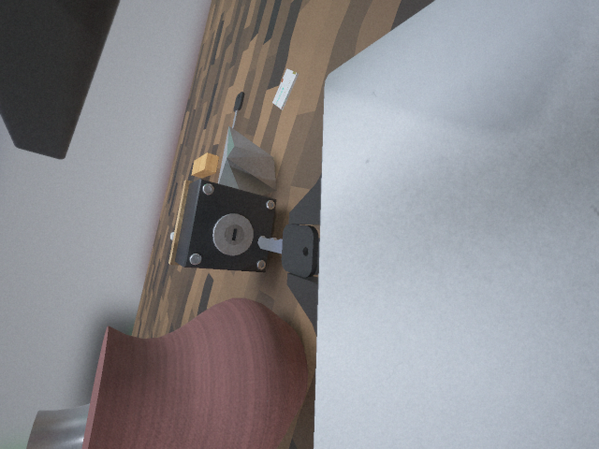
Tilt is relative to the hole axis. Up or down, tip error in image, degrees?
Up 2°
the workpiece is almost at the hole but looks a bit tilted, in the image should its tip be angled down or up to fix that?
its tip should be angled down.
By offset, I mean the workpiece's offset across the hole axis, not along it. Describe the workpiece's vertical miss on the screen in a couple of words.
Too far down
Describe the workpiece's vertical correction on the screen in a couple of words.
Move it up
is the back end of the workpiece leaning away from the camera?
yes
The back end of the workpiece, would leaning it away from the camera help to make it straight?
No
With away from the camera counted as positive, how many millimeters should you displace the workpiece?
-4.9 mm
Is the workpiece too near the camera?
No
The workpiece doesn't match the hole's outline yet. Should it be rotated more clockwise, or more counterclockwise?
It should be rotated more clockwise.
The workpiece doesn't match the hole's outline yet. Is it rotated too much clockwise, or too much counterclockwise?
It's rotated too much counterclockwise.
